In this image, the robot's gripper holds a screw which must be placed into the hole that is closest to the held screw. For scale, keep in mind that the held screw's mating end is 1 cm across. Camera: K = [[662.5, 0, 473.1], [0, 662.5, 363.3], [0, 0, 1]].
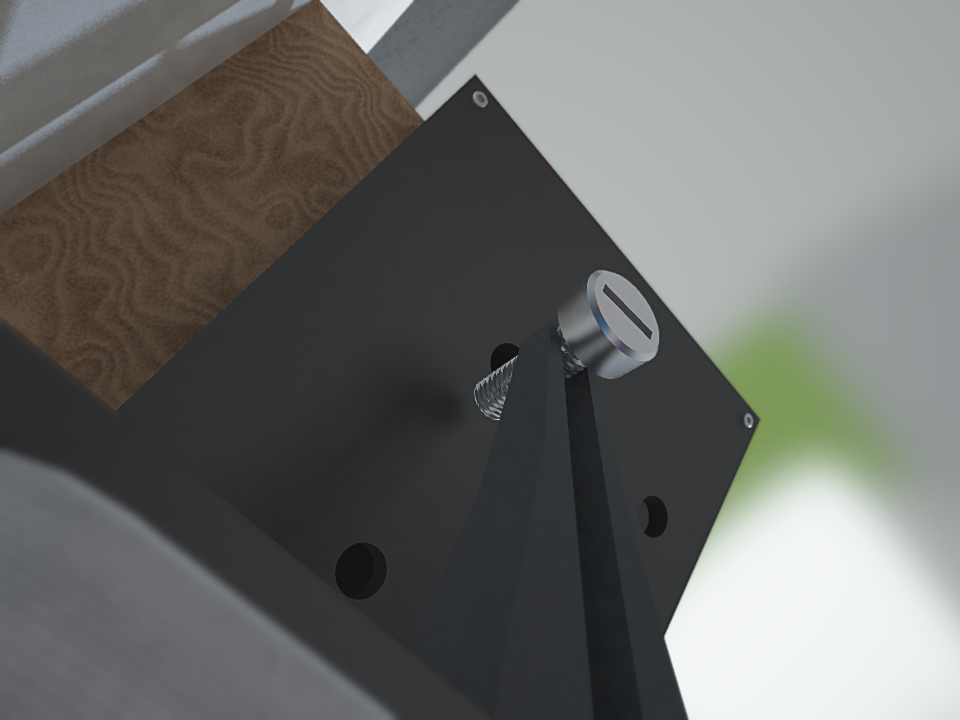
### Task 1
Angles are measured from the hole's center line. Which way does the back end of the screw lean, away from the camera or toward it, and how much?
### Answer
Away from the camera, 13.4 degrees.
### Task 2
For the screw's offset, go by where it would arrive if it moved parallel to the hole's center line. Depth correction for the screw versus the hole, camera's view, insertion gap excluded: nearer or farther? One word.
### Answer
farther
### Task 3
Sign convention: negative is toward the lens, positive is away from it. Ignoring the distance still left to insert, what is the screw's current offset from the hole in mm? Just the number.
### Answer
-14.6
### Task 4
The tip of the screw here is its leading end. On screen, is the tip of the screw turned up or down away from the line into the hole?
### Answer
down
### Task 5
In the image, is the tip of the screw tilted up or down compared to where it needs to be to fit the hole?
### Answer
down
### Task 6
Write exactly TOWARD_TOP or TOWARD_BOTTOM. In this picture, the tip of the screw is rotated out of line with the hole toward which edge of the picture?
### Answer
TOWARD_BOTTOM
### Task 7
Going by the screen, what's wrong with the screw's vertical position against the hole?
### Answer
It's low
